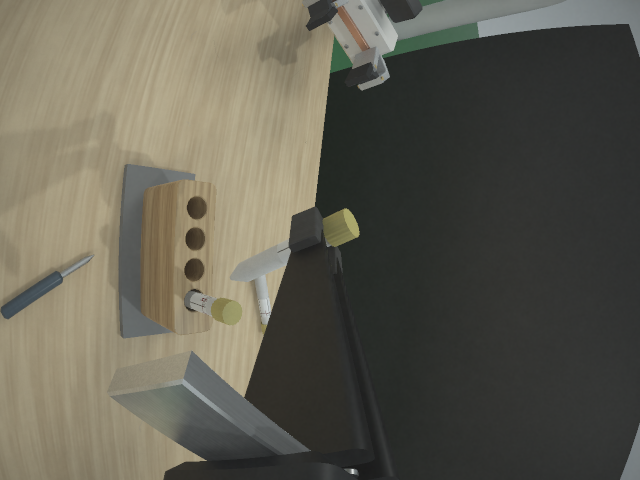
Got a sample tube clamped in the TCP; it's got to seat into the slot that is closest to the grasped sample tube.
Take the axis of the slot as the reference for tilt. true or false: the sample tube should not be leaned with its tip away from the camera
false

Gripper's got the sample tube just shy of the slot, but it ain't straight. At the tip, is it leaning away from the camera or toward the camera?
Toward

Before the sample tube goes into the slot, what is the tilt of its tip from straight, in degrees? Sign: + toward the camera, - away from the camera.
+7°

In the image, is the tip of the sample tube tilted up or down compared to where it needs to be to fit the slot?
down

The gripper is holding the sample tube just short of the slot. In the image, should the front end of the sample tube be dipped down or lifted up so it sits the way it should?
up
